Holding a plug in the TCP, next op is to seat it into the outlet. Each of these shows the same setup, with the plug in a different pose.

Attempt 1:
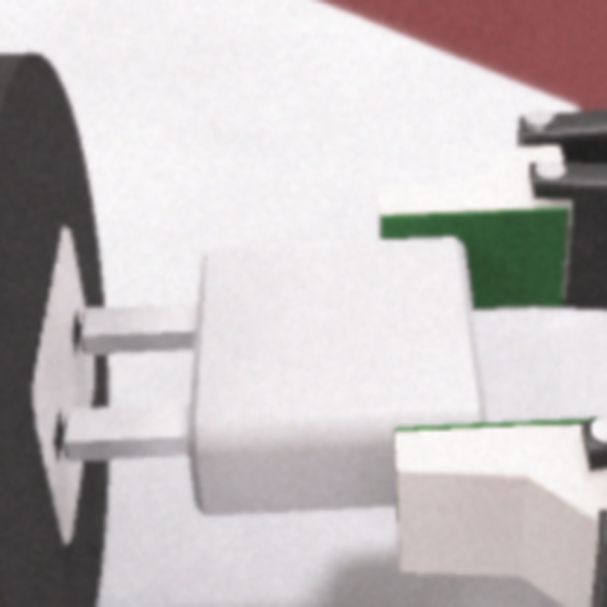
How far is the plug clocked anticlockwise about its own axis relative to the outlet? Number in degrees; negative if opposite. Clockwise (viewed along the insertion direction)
0
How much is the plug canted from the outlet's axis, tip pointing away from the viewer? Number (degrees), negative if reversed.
0
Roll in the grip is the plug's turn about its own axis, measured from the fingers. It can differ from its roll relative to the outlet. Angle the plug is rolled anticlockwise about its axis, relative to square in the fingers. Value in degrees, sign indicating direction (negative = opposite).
0
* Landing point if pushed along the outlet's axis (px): (67, 382)
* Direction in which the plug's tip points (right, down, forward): [-1.00, 0.04, -0.06]

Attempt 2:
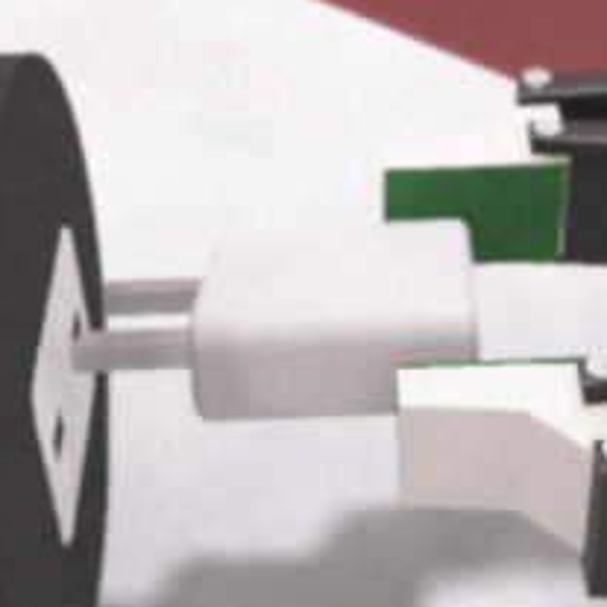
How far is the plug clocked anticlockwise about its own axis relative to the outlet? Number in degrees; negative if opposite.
-20
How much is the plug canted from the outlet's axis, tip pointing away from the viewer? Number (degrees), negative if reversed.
+3
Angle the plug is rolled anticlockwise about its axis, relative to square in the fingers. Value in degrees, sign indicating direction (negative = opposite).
-20
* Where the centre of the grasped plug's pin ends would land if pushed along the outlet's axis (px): (77, 324)
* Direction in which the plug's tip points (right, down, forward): [-1.00, 0.04, -0.01]

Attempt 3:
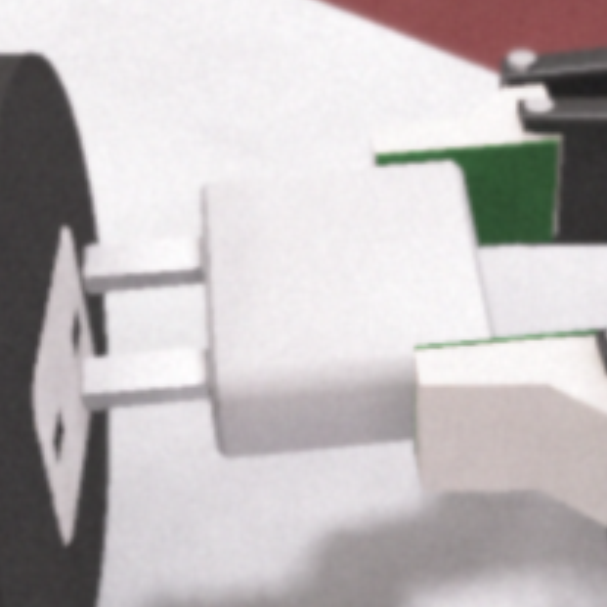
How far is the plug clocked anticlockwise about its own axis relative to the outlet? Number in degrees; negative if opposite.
+9
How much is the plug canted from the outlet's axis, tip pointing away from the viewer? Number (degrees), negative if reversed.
-3
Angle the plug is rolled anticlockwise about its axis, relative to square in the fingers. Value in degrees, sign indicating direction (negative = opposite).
+10
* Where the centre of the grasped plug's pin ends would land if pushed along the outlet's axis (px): (66, 326)
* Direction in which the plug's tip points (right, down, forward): [-0.99, 0.09, -0.11]

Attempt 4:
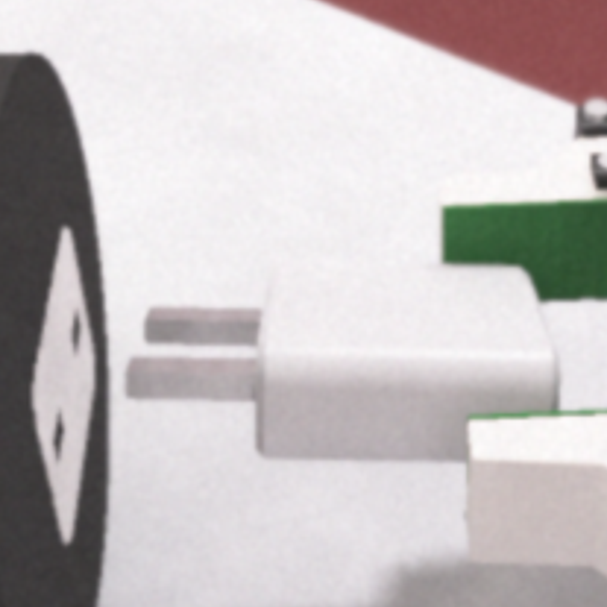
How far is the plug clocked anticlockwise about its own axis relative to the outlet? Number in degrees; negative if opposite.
-22
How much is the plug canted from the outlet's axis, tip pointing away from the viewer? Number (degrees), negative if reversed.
-1
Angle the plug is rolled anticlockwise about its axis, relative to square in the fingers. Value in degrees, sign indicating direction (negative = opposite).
-22
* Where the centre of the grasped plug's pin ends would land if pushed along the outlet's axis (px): (62, 353)
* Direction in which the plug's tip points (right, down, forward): [-1.00, -0.03, -0.07]

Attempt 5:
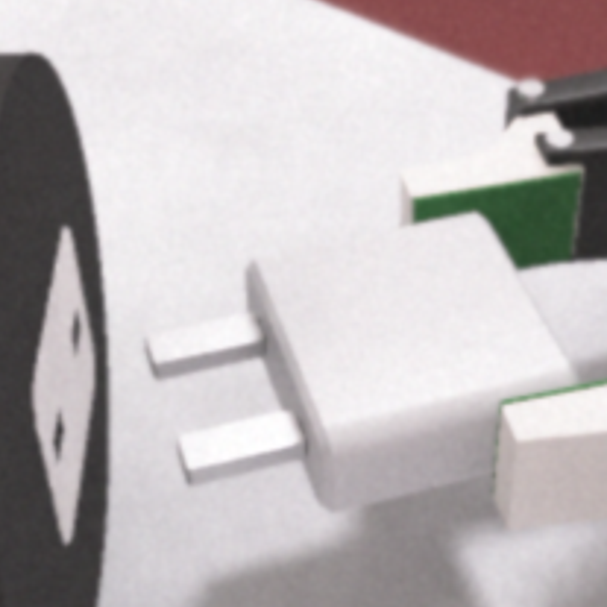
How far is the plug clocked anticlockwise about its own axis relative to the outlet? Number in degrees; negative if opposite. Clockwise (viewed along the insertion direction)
+3
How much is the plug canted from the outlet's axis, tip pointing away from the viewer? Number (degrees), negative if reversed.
-13
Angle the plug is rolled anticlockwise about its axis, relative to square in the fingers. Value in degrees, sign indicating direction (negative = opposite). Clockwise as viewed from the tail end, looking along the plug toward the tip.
0
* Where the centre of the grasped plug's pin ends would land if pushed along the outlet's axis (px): (74, 413)
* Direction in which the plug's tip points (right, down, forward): [-0.94, 0.20, -0.29]

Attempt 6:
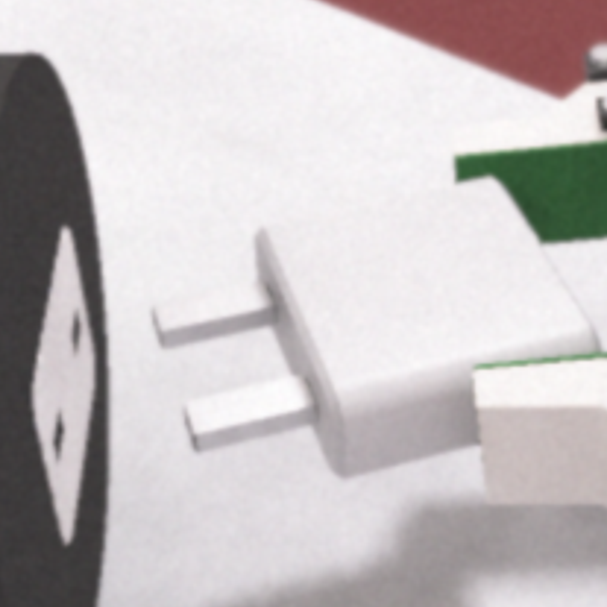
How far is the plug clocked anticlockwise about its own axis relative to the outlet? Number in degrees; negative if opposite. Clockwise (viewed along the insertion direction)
+1
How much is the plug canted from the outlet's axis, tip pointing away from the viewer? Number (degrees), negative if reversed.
-12
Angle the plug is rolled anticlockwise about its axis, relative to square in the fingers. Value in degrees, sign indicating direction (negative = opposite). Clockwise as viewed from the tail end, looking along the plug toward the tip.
0
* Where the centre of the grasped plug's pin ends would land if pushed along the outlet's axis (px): (64, 381)
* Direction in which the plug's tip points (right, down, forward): [-0.94, 0.21, -0.27]

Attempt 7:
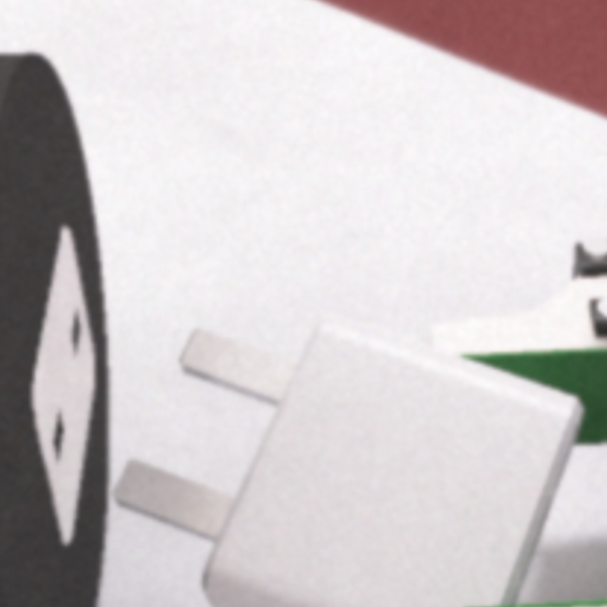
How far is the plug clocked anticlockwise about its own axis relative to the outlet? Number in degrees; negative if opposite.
+25
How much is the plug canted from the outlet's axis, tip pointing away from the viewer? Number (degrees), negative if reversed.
+12
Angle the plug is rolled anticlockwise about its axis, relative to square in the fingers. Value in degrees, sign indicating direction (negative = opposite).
+27
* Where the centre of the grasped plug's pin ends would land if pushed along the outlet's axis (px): (69, 417)
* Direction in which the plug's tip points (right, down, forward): [-0.93, -0.32, 0.17]

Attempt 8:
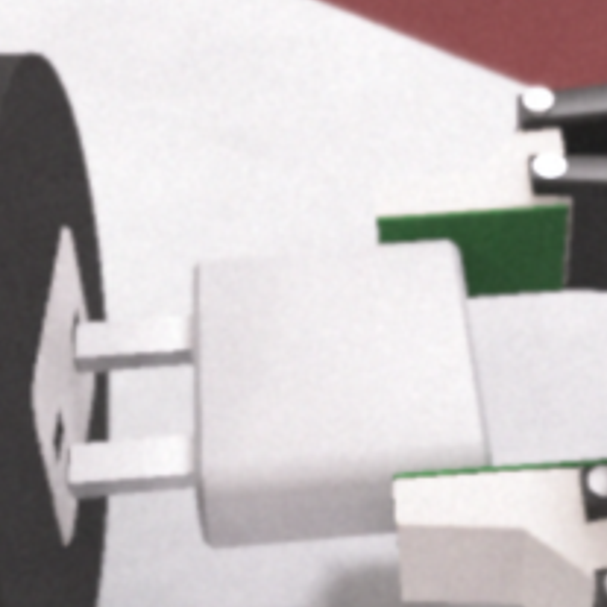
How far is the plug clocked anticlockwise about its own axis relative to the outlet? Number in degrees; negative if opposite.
+10
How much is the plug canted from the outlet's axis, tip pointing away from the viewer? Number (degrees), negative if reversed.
-2
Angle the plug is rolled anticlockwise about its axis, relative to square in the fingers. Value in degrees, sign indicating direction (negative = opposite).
0
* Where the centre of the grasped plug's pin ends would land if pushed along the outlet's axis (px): (66, 408)
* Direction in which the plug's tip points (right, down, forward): [-0.99, 0.07, -0.09]
